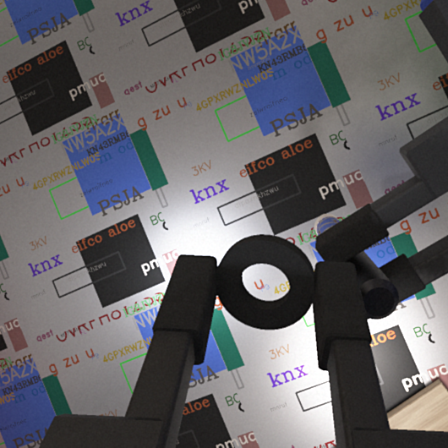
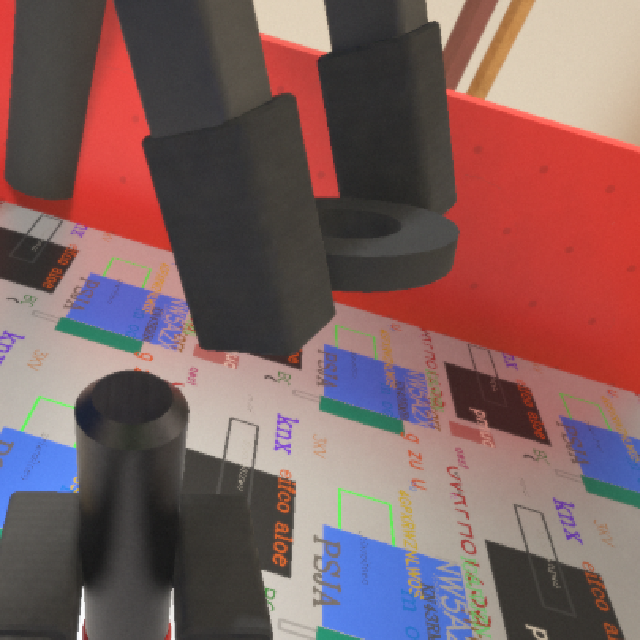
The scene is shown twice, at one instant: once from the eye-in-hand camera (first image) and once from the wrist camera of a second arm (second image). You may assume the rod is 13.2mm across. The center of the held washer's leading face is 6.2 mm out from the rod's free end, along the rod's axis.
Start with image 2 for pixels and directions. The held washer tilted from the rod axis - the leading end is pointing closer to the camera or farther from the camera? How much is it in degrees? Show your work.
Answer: If it were straight, the held washer would be seen about 61° from end-on
It's seen about 72° from end-on
Its back end leans 72 - 61 = 11° farther from the camera, so its leading end points closer to the camera
Answer: 11° closer

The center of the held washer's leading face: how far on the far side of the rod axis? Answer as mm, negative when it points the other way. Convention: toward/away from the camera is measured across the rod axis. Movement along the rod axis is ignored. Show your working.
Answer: Image 2: leading end at [342, 256], rod at [132, 396]
Image 1: leading end at [266, 278], rod at [378, 301]
Let g be the gap along the axis, d the offset away from image 2's camera, and s the offset to the right in image 2
s ≈ 22.5 mm
In image 2 it looks 18.9 mm out along the axis: 0.75 g + 0.65 d - 0.13 s = 18.9
In image 1 it looks -22.1 mm across the axis (right is positive): -0.99 d + 0.17 s = -22.1
Solving: g = 6.4 mm, d = 26.2 mm
Answer: 26.2

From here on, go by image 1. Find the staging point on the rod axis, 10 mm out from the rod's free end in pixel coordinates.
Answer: [389, 316]

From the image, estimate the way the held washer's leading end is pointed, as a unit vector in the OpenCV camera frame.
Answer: [0.15, -0.32, 0.94]

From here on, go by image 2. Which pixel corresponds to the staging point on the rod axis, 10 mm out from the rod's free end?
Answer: [134, 323]

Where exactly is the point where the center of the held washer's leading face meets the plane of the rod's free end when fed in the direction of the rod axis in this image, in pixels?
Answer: [332, 296]

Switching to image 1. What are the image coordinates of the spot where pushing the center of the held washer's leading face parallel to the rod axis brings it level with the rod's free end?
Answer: [267, 271]
